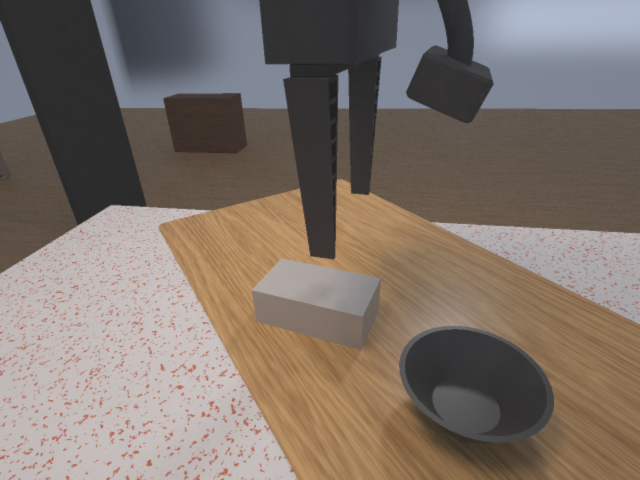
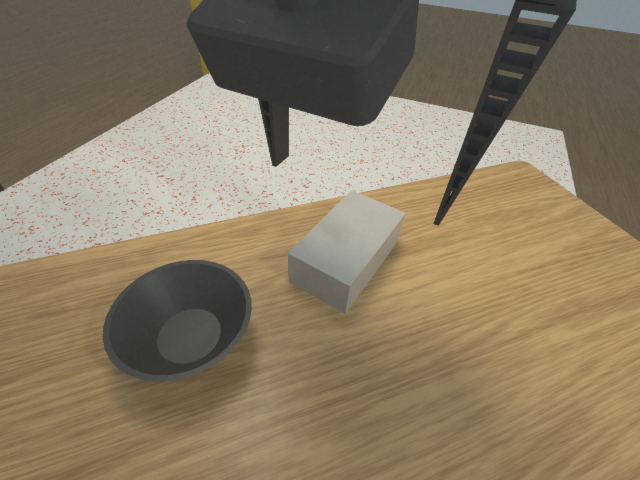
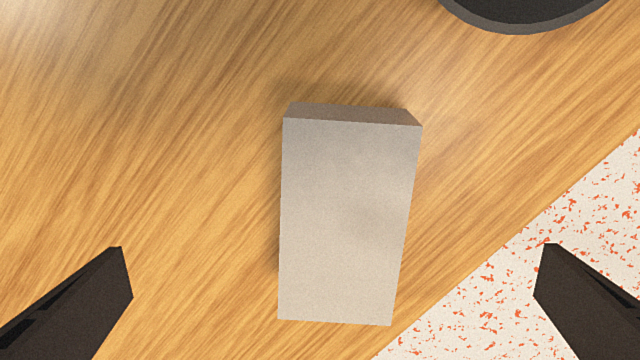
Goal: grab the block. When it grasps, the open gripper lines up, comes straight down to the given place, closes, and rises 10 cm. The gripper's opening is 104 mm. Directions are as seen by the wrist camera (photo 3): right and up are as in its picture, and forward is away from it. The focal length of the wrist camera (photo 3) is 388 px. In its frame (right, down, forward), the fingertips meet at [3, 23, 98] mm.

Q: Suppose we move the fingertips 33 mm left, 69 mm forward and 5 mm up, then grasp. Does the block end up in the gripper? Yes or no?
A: No
